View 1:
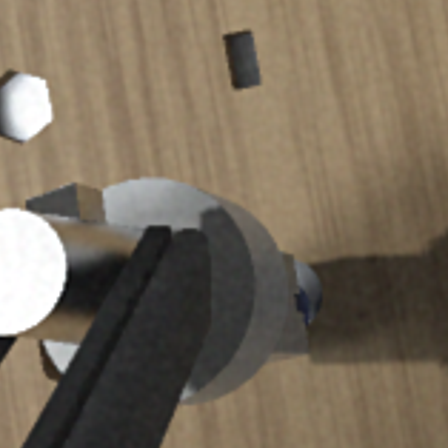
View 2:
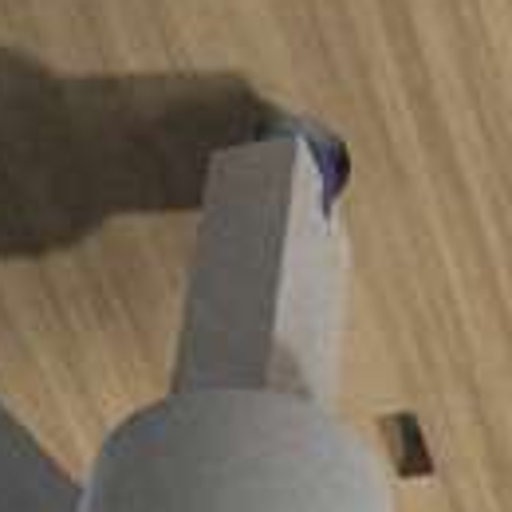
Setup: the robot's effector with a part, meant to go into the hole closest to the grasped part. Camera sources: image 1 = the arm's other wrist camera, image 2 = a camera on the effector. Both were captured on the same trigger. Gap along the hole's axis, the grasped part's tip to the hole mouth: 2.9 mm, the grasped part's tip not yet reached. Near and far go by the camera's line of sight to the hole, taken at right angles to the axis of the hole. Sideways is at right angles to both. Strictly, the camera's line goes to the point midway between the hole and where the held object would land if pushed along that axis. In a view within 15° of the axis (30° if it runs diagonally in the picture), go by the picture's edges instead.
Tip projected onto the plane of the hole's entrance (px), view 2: [295, 142]
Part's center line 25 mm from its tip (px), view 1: [223, 303]
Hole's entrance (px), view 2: [297, 160]
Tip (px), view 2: [288, 160]
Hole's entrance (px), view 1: [286, 295]
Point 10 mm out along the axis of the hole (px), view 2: [270, 225]
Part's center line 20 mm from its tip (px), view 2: [265, 325]
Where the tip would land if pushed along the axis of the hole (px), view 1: [285, 309]
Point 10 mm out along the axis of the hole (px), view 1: [274, 302]
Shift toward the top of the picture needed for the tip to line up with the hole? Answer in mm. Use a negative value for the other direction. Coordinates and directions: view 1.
1.6
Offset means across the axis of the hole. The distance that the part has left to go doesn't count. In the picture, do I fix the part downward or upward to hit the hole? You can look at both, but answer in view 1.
Fix it upward in the picture.
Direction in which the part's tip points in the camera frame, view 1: [0.12, 0.23, 0.97]
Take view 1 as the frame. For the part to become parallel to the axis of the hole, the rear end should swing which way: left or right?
Right
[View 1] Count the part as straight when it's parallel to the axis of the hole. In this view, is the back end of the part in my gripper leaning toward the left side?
Yes
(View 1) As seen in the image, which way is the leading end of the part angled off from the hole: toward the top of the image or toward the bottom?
bottom
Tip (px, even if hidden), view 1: [282, 311]
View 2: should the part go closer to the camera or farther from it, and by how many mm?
farther from the camera, 1.5 mm
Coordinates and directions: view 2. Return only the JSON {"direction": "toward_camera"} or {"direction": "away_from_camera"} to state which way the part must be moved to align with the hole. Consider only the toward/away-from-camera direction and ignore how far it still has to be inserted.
{"direction": "away_from_camera"}
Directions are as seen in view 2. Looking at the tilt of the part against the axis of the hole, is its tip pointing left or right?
Left
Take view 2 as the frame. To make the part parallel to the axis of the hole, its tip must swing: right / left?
Right
